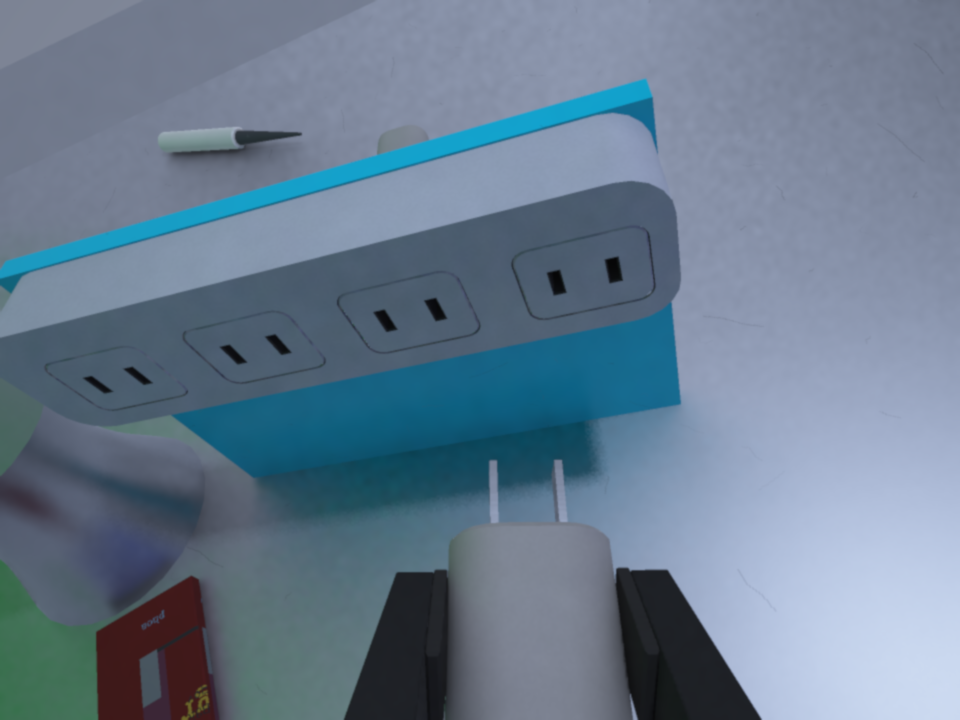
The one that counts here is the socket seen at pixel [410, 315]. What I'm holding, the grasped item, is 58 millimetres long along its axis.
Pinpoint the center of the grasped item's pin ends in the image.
(524, 465)
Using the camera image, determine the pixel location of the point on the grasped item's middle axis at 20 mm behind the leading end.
(530, 566)
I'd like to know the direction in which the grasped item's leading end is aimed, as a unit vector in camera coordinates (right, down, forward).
[-0.01, -0.80, 0.60]
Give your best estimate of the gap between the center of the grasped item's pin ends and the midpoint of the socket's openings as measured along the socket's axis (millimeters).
39.0
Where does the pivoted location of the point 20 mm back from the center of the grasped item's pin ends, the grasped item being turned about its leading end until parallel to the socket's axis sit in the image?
(532, 565)
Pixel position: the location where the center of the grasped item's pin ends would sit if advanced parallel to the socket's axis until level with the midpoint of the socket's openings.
(513, 318)
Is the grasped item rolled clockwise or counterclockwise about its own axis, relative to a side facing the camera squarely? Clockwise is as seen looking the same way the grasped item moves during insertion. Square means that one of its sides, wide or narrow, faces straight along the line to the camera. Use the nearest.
Clockwise
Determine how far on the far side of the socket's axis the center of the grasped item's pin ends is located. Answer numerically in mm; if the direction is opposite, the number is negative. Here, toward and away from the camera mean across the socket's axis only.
1.2
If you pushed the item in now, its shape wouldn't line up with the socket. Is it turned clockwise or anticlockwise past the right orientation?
It's turned clockwise past it.
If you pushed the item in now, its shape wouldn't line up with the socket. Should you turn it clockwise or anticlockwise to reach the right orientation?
Turn it anticlockwise.
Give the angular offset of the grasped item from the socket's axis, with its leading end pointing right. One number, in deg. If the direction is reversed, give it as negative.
1
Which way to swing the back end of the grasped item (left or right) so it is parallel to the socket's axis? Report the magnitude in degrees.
1° right
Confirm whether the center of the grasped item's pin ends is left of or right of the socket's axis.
Right
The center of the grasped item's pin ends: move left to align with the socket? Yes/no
Yes
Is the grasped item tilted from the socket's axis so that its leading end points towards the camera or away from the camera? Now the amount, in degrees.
1° towards
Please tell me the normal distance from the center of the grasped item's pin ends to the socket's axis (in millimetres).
24.5
